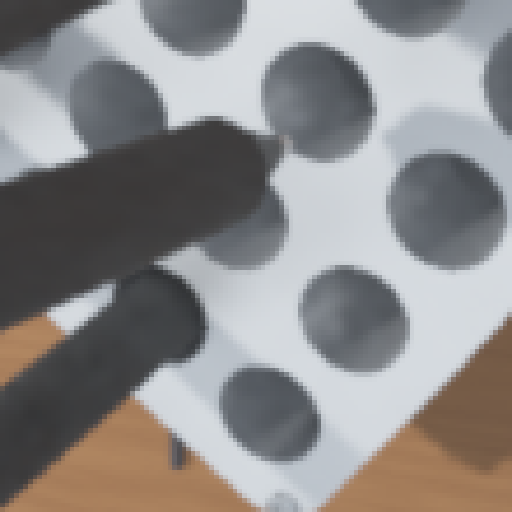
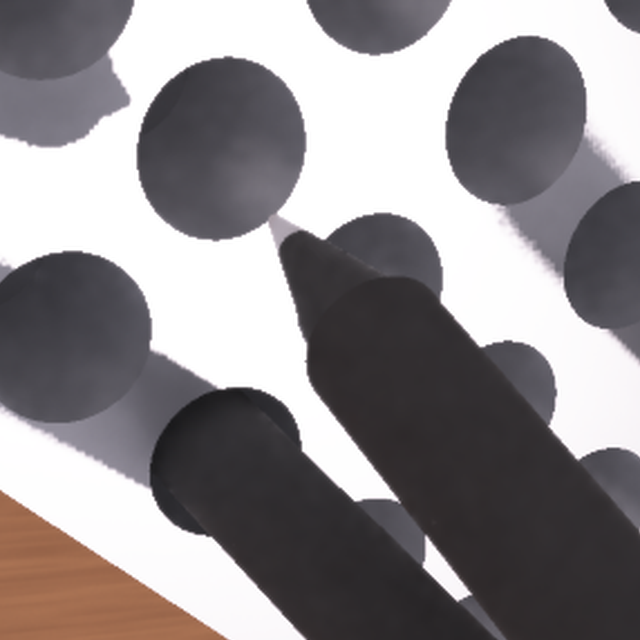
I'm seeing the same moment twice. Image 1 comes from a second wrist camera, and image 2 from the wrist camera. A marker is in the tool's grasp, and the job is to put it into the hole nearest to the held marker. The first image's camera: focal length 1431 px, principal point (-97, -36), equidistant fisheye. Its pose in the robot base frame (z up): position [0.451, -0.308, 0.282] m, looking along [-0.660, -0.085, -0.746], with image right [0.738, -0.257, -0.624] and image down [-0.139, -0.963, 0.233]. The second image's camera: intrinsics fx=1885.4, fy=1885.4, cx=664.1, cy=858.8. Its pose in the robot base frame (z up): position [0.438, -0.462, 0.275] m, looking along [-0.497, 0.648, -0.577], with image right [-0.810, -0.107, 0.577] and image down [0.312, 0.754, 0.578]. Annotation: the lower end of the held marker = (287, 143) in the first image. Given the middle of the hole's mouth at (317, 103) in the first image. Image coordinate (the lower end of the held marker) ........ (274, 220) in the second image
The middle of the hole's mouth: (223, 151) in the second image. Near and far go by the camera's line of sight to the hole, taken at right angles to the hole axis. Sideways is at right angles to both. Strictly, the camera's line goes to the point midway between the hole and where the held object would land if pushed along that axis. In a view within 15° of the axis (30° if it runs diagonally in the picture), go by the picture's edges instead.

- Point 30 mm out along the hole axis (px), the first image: (244, 161)
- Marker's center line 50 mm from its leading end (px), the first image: (129, 206)
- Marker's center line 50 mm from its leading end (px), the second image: (489, 483)
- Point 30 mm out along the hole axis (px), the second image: (339, 246)
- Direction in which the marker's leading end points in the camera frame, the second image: [-0.54, -0.70, 0.47]
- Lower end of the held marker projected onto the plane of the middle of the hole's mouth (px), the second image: (193, 153)
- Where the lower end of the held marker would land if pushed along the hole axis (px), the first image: (337, 102)

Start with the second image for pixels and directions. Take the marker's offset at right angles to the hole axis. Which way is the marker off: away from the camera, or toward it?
toward

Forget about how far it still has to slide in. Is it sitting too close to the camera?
Yes

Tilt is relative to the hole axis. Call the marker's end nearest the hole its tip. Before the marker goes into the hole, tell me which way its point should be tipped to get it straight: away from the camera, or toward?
Away

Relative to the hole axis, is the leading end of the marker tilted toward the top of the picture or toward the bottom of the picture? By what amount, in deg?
Up, 8°

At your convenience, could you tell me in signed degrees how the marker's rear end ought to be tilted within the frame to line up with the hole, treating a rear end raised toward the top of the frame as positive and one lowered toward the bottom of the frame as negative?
+8°

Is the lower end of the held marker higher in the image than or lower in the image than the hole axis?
Lower

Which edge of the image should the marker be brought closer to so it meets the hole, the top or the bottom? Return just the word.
top
